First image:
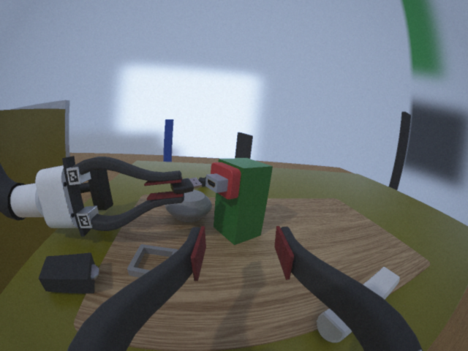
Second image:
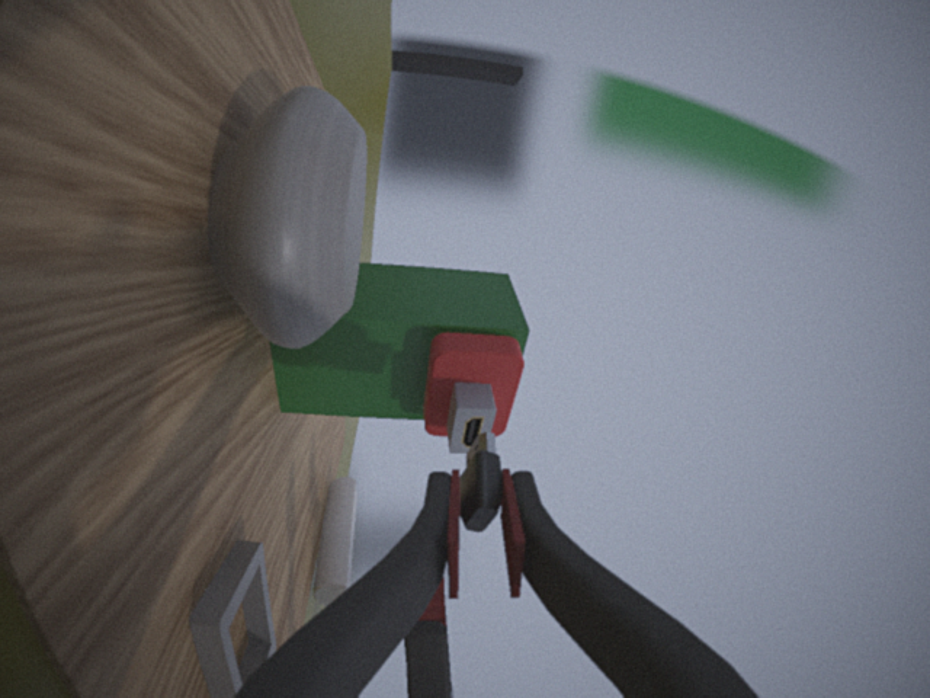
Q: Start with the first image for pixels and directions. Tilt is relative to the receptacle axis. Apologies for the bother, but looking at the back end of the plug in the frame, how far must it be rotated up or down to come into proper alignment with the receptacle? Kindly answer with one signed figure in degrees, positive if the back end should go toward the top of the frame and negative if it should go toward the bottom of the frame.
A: +5°

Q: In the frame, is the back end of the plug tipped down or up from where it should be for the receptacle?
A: down

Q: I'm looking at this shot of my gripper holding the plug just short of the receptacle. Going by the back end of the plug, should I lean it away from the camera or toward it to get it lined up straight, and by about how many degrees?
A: Toward the camera, 5°

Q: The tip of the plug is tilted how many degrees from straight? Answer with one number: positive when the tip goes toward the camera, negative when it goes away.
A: +5°

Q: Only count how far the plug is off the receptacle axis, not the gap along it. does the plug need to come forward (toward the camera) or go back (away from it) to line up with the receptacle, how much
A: forward, 5 mm

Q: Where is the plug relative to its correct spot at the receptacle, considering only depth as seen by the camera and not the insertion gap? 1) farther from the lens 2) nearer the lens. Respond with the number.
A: 1

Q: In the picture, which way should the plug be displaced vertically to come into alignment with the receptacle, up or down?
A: Down

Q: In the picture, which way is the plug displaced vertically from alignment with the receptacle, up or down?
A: Up

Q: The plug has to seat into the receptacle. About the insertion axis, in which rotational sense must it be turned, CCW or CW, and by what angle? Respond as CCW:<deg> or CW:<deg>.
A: CCW:15

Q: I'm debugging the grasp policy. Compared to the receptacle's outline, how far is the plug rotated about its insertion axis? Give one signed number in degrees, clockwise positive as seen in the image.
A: 15°
